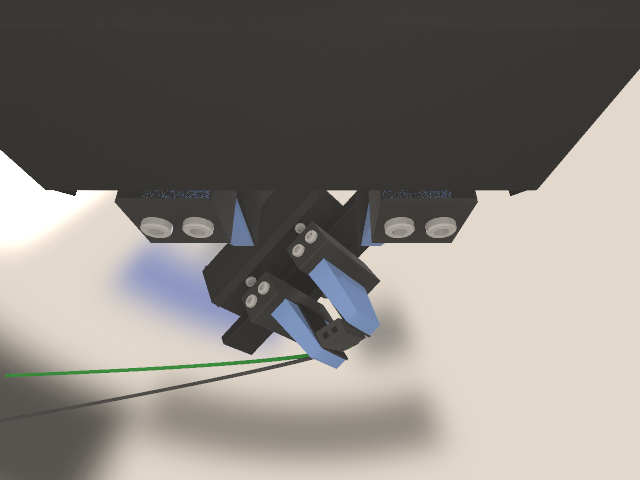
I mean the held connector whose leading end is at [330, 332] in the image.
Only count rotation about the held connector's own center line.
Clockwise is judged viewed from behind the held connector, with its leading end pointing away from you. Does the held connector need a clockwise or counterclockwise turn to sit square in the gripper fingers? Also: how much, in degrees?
14° clockwise

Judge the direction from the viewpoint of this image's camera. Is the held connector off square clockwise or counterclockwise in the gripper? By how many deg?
14° clockwise

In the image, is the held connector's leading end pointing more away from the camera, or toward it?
toward

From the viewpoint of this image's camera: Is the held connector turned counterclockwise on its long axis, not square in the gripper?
no
